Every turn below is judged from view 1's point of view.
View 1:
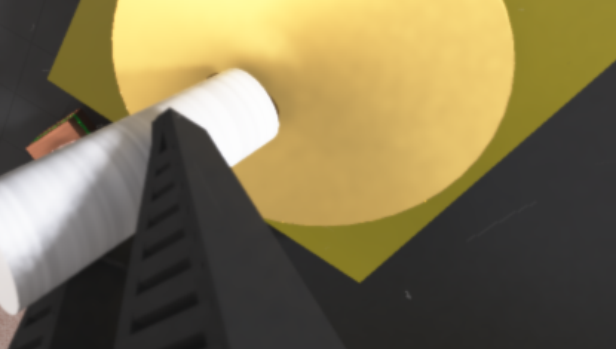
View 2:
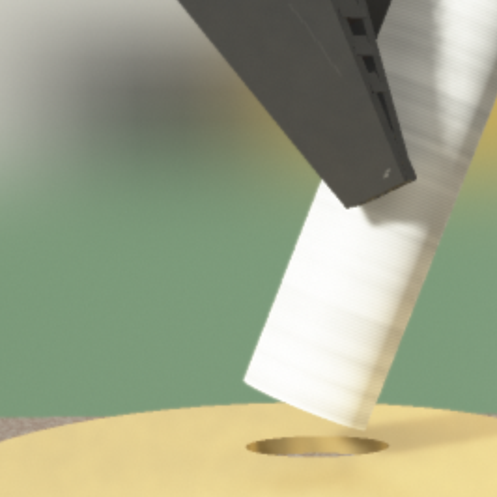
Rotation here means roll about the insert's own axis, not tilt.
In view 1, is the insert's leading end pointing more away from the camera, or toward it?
away
